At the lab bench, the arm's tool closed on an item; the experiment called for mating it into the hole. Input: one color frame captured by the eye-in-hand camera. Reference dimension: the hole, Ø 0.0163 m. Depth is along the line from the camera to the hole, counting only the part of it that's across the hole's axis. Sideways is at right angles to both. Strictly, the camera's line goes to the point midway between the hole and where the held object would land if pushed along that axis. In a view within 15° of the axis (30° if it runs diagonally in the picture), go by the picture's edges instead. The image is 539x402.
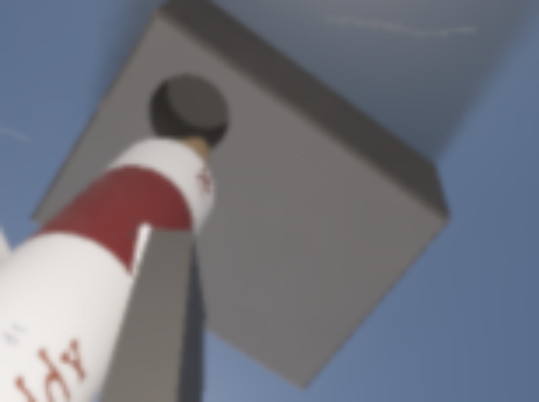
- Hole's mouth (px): (188, 115)
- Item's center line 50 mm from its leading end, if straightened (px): (149, 245)
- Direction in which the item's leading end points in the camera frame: [0.10, -0.41, 0.91]
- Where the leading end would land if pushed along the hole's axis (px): (216, 119)
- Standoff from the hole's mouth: 14.4 mm

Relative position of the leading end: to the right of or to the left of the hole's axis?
Right

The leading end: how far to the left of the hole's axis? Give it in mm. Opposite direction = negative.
-5.0
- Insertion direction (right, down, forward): [0.05, -0.45, 0.89]
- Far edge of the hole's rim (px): (169, 148)
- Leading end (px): (205, 140)

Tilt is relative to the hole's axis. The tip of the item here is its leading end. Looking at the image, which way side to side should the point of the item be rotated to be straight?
Left

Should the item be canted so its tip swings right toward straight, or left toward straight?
Left
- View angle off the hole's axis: 18 degrees
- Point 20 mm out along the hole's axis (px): (170, 144)
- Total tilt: 4 degrees
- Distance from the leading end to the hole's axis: 5.4 mm
